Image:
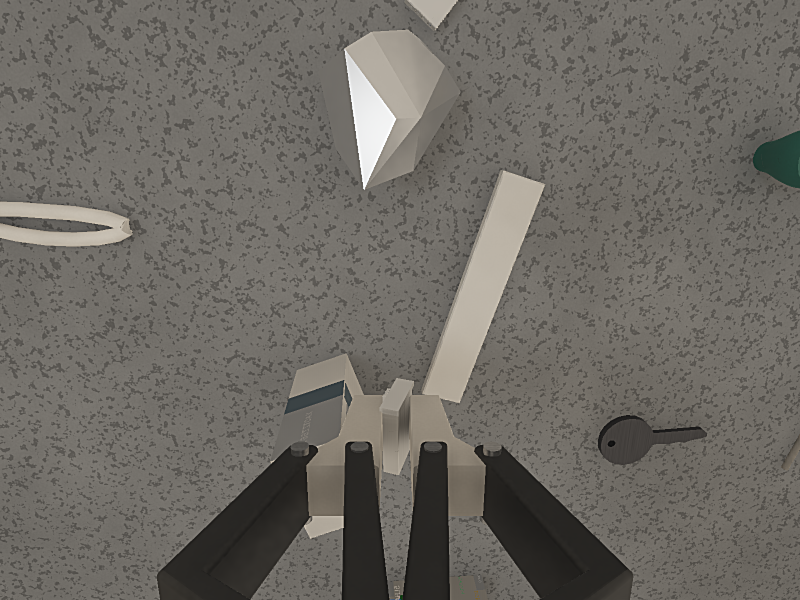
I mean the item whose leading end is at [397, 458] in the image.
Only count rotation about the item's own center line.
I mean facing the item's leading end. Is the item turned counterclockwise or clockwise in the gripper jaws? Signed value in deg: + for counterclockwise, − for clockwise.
18
